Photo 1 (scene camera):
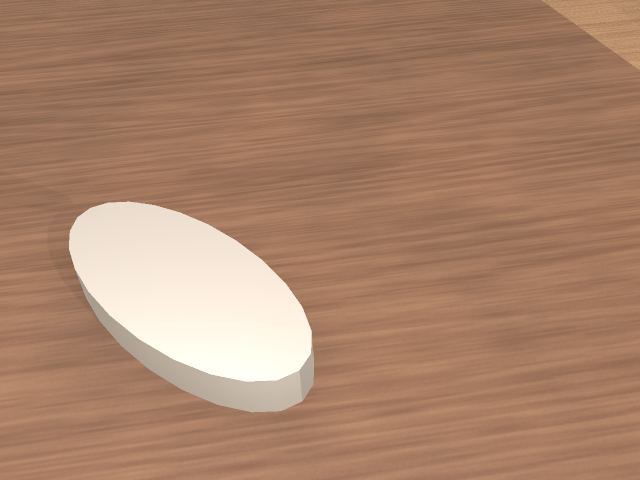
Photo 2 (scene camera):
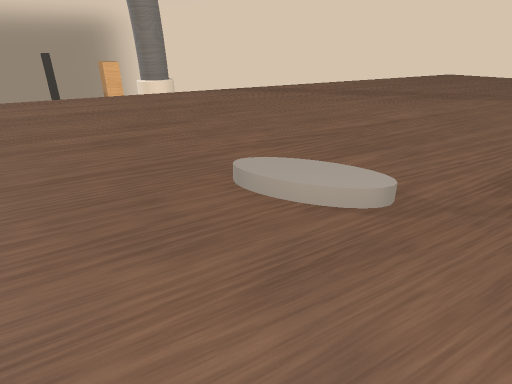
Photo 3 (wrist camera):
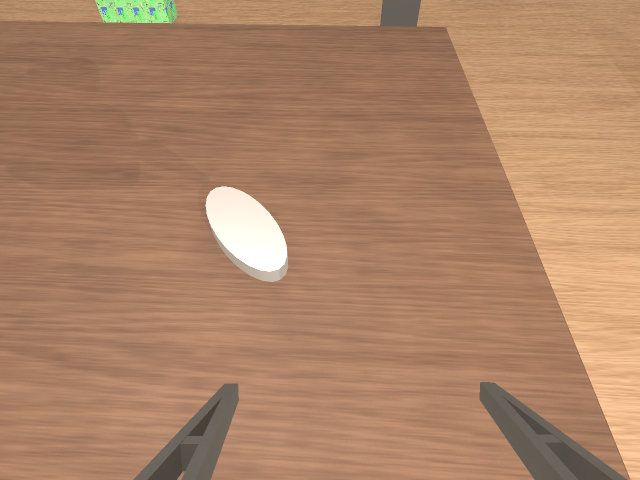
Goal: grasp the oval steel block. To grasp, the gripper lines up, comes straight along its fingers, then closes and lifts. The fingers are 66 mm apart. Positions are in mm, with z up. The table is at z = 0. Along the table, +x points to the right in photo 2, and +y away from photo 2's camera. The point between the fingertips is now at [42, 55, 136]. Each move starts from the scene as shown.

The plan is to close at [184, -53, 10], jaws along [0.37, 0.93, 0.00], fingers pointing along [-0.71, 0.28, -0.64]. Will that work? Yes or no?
Yes

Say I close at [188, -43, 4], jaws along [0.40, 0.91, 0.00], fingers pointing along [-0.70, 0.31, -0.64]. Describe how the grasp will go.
It's held firmly, and lifts cleanly.

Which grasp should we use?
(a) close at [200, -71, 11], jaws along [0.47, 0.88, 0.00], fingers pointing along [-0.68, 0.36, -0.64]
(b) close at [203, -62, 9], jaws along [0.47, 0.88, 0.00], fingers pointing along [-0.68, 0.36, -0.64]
(b)

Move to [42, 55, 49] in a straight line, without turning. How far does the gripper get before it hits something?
All the way
